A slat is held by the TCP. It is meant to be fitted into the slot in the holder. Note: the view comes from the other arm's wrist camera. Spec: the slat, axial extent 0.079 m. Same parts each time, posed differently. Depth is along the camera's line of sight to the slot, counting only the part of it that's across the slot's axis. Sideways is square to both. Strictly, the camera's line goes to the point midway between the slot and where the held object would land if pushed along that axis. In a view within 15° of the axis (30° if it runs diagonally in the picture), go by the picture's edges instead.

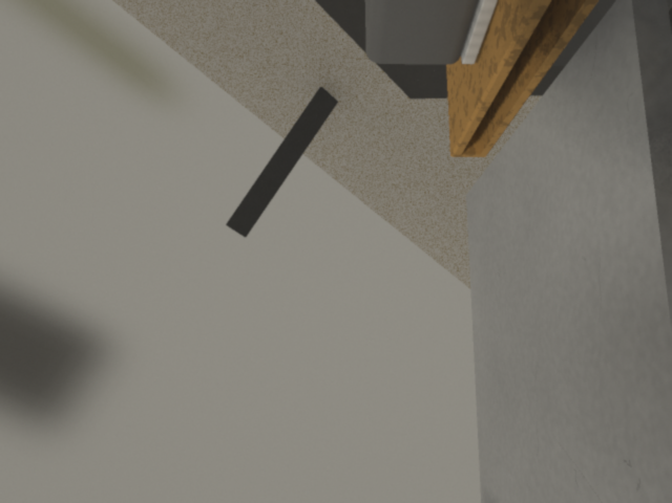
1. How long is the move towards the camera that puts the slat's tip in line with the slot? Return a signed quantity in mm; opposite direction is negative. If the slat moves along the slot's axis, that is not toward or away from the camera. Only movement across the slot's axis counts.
0
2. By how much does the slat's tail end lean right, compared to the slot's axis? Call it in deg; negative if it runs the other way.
0
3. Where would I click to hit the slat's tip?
(524, 130)

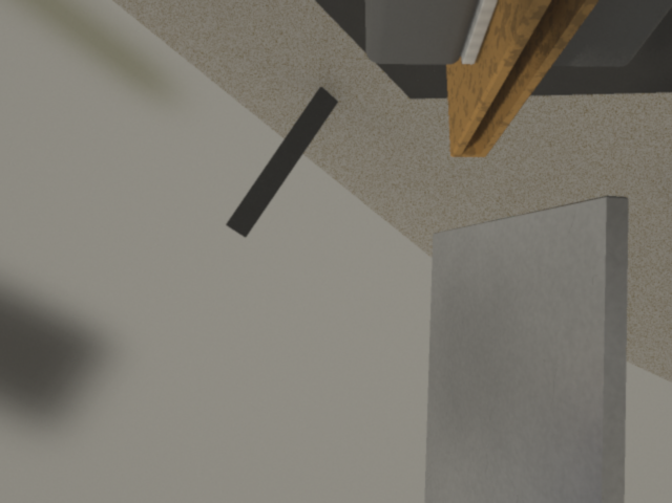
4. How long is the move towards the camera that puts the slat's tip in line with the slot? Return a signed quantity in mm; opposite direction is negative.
16
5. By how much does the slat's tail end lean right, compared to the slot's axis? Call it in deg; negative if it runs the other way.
-5
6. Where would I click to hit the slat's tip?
(498, 220)

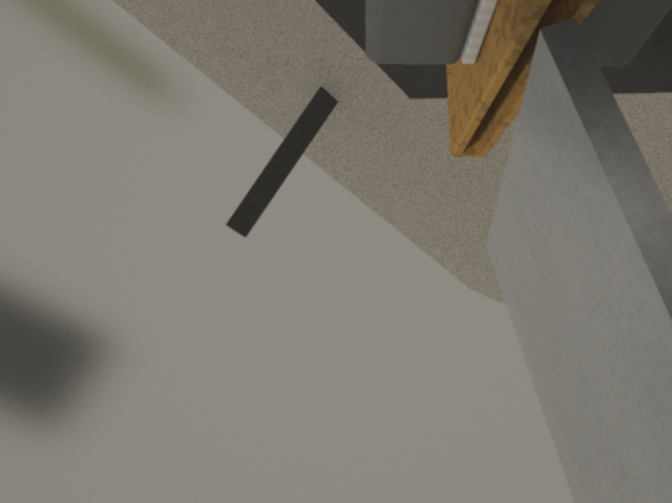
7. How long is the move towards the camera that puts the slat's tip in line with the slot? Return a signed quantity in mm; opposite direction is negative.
-2
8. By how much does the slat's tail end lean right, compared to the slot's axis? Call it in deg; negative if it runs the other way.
15
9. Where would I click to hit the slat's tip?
(511, 177)

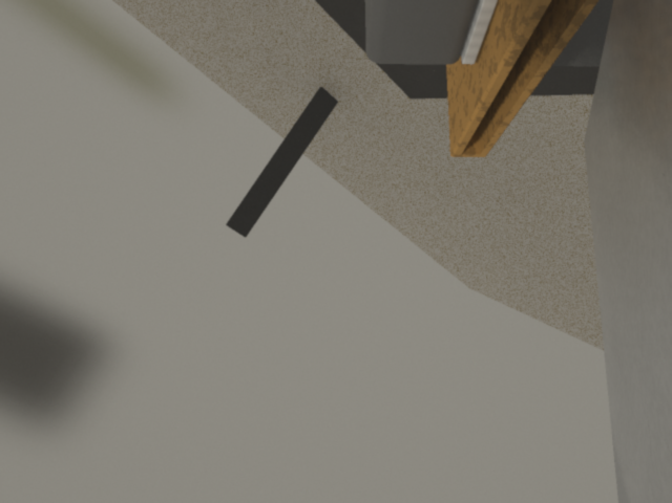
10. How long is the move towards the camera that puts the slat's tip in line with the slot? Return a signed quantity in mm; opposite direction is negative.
-12
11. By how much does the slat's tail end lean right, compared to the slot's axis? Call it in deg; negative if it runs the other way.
0
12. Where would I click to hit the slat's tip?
(619, 35)

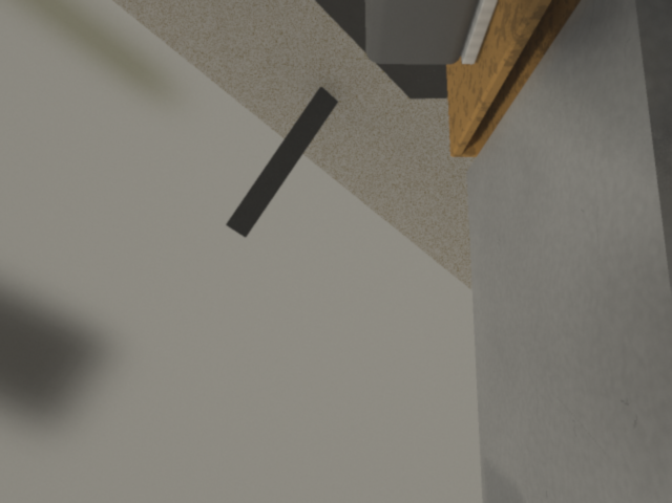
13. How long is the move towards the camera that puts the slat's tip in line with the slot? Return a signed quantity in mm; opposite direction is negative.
0
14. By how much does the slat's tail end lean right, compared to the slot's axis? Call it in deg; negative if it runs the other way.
0
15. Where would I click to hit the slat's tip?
(524, 99)

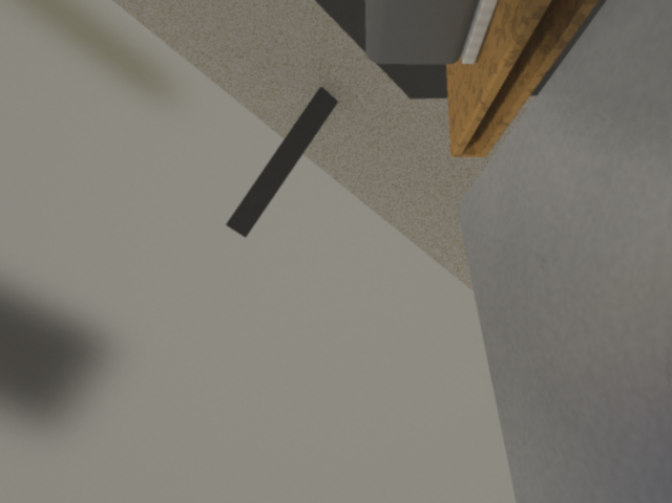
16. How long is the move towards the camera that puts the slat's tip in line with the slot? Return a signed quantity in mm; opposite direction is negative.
-12
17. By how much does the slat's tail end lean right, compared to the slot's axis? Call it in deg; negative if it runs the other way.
10
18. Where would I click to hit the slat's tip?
(563, 73)

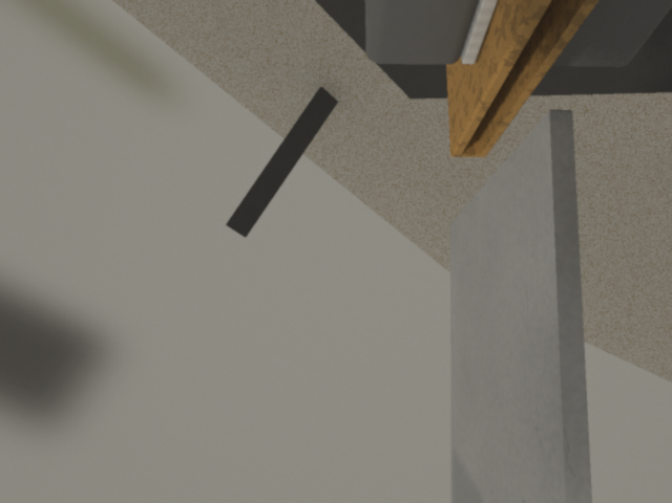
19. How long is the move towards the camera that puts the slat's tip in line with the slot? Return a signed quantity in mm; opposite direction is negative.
18
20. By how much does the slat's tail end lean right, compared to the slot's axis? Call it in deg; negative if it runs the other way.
-2
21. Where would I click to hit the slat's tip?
(492, 184)

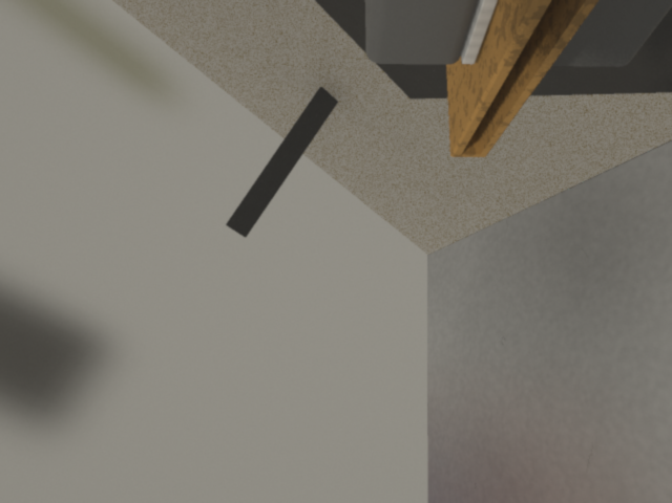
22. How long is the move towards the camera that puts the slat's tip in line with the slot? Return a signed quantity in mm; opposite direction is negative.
2
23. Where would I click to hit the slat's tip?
(559, 197)
